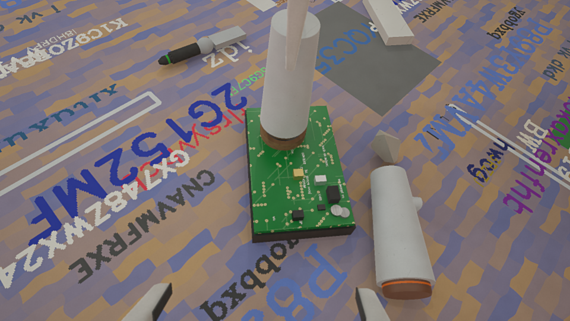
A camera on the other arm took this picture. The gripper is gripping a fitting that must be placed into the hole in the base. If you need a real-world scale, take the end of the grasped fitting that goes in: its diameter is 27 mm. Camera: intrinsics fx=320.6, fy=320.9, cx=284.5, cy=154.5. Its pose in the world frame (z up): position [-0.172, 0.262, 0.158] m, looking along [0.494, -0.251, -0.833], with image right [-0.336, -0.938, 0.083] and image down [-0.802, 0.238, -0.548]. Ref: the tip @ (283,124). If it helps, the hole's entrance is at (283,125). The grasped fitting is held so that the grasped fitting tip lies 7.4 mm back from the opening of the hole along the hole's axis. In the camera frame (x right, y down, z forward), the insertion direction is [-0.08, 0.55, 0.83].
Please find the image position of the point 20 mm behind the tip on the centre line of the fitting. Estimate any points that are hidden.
(285,105)
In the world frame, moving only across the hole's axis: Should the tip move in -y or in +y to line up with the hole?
-y
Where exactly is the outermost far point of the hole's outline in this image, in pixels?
(285,111)
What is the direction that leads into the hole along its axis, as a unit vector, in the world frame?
[0.00, 0.00, -1.00]
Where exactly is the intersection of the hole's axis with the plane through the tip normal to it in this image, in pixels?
(284,118)
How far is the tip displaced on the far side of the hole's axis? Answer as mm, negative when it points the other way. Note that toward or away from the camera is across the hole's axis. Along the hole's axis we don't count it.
-5.4
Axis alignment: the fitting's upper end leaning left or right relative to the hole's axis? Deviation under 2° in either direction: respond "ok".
ok
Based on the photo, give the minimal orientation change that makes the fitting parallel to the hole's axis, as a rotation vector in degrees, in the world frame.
[0, 0, 0]
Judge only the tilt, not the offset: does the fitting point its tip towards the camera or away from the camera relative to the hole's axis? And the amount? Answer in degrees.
0°
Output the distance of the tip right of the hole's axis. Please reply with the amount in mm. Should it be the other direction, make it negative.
-0.2
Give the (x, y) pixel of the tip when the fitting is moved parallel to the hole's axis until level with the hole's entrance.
(282,131)
